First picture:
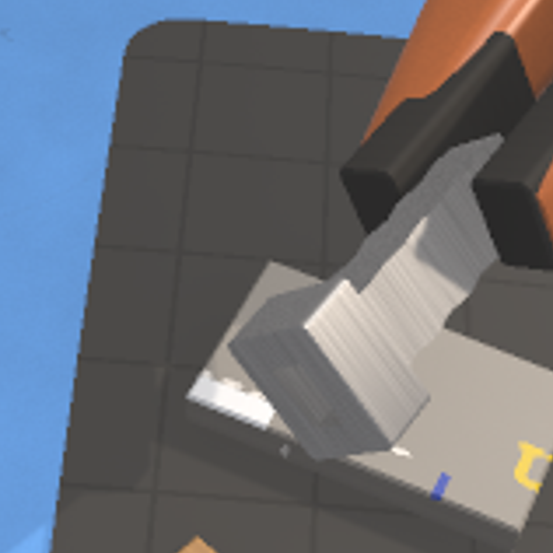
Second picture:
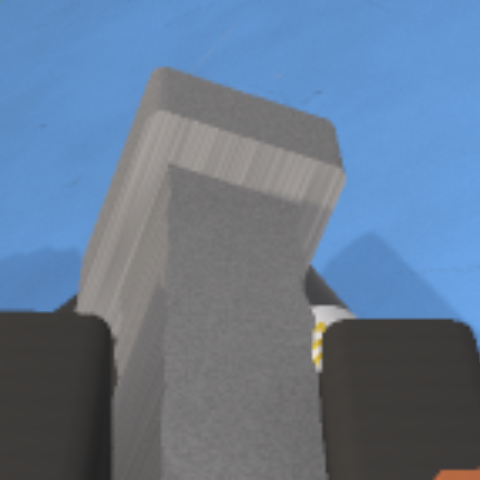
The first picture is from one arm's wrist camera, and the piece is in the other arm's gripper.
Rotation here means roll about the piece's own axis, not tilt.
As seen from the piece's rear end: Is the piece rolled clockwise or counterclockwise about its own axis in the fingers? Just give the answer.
clockwise
